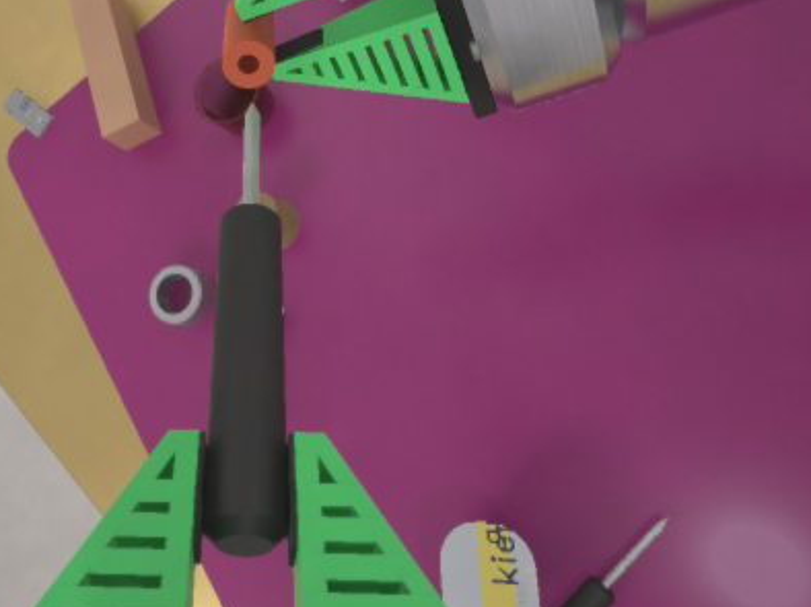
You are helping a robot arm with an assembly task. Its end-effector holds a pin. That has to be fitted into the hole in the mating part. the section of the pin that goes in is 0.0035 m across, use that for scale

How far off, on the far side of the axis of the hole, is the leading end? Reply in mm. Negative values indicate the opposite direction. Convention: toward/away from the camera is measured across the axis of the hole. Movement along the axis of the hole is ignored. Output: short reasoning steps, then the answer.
Leading end at (252, 103), hole at (248, 65)
Gap along the axis ≈ 18.5 mm
Pushed straight in, it lands at (253, 63)
Its miss has a component of 2.0 px nearer to the camera
Scale that way ≈ 3.58 px/mm
Offset = 2.0 / 3.58 = 0.6 mm
So: -0.6
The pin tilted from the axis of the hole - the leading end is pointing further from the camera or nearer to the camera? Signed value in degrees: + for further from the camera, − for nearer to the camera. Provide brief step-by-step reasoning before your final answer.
If it were straight, the pin would be seen about 32° from end-on
It's seen about 36° from end-on
Its back end leans 36 - 32 = 4° further from the camera, so its leading end points nearer to the camera
So: -4
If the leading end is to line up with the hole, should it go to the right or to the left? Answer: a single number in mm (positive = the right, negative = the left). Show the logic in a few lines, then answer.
Leading end at (252, 103), hole at (248, 65)
Gap along the axis ≈ 18.5 mm
Pushed straight in, it lands at (253, 63)
Its miss has a component of 4.7 px to the right
Scale that way ≈ 4.02 px/mm
Offset = 4.7 / 4.02 = 1.2 mm
So: -1.2
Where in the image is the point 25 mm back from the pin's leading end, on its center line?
(251, 176)
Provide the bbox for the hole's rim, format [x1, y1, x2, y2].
[237, 55, 259, 74]
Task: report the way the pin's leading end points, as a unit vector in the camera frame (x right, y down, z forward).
[0.02, -0.71, 0.70]
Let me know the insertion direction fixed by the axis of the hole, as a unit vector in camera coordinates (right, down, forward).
[0.02, -0.66, 0.75]
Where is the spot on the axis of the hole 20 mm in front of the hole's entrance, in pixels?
(247, 108)
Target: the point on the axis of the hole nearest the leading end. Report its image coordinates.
(247, 105)
